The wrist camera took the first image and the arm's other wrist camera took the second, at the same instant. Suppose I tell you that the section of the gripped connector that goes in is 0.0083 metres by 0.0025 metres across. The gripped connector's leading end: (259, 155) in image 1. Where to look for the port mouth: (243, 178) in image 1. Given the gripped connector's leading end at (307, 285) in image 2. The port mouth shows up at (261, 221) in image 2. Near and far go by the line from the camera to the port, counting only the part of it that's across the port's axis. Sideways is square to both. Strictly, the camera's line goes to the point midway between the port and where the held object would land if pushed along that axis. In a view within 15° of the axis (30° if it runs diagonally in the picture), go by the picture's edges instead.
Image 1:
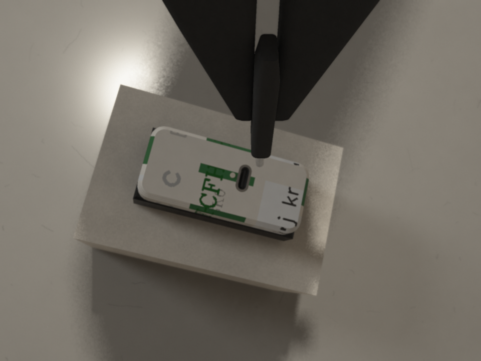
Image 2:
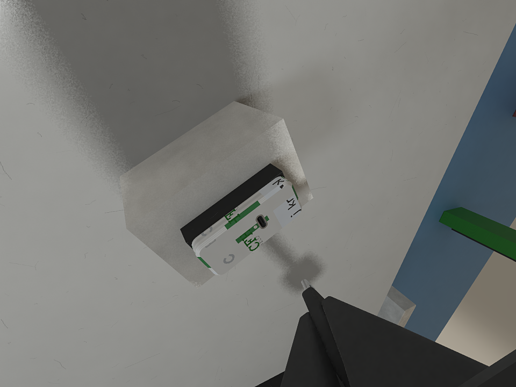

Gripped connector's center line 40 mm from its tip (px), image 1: (268, 54)
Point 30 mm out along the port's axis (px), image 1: (262, 160)
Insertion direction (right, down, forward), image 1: [-0.19, 0.19, 0.96]
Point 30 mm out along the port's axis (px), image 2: (293, 255)
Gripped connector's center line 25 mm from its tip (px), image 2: (333, 337)
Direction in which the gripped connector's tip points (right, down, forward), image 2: [-0.15, -0.34, 0.93]
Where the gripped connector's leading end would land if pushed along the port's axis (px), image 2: (258, 229)
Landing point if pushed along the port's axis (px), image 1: (232, 182)
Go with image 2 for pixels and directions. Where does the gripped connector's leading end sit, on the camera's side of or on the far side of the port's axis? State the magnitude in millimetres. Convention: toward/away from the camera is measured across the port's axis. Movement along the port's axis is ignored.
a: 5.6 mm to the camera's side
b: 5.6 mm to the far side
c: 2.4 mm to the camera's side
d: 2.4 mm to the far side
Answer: d
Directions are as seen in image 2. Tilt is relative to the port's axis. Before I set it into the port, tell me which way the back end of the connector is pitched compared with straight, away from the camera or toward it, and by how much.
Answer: Toward the camera by 18°
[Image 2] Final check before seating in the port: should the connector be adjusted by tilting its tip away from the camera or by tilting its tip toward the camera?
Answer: It should be adjusted by tilting its tip 18° toward the camera.
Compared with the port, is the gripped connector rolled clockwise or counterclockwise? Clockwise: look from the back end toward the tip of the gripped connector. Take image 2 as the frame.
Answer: Counterclockwise
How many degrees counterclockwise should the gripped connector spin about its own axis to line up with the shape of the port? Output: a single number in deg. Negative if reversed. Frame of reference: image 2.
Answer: -11
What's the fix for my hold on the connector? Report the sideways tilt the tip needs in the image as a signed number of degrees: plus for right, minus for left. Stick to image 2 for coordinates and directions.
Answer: -11°
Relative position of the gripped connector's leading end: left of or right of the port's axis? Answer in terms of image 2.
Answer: Left
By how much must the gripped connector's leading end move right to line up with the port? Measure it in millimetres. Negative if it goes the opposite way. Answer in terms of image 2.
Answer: +4.1
